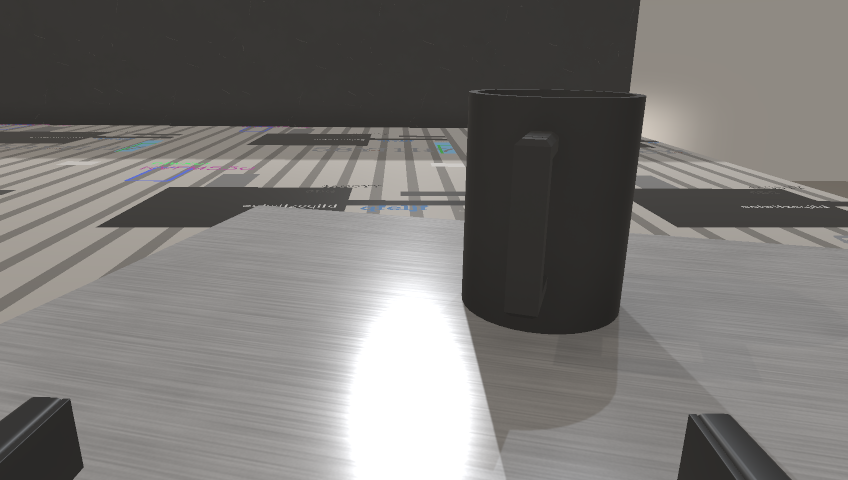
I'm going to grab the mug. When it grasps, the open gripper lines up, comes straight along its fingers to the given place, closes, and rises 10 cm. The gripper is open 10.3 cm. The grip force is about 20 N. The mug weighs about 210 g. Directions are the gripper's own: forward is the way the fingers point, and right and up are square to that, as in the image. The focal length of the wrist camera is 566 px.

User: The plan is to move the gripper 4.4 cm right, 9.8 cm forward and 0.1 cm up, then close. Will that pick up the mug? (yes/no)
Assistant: no

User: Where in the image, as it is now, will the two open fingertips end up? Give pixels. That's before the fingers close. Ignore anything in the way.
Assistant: [385, 251] and [694, 258]

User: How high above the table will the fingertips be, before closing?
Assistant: 4.4 cm
